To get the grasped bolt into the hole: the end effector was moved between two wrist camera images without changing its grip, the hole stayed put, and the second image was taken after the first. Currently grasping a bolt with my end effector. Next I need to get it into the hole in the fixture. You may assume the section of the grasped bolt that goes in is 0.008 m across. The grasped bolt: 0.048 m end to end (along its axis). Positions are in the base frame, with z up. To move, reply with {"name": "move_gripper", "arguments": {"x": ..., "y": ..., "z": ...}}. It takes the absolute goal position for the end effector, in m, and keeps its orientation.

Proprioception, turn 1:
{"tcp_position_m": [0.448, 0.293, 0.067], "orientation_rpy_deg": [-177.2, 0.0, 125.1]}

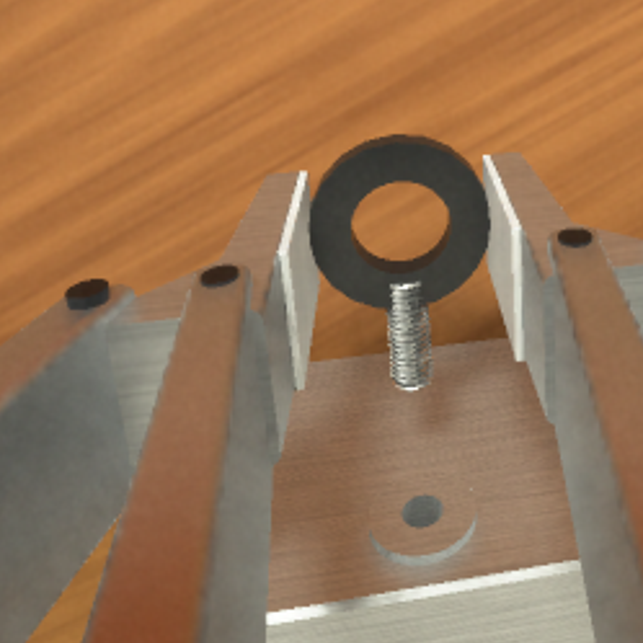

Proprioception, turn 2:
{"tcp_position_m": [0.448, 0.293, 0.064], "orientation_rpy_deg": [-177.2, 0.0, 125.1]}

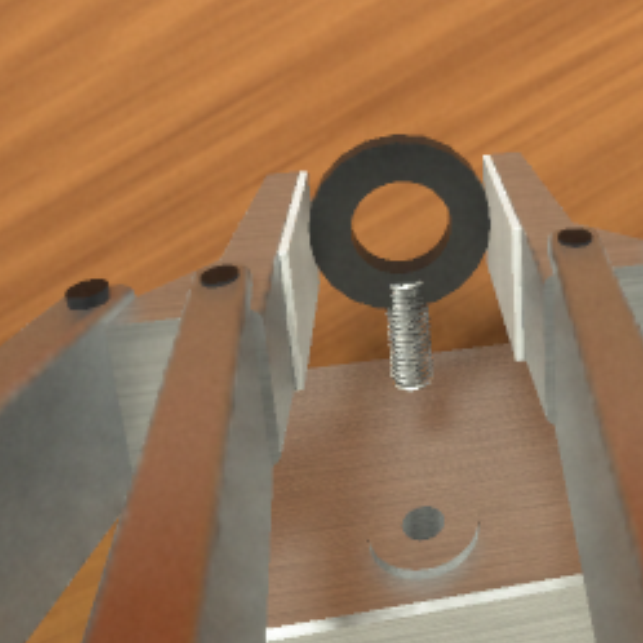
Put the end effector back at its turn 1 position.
{"name": "move_gripper", "arguments": {"x": 0.448, "y": 0.293, "z": 0.067}}
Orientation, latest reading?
[-177.2, 0.0, 125.1]
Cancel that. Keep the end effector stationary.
{"name": "move_gripper", "arguments": {"x": 0.448, "y": 0.293, "z": 0.064}}
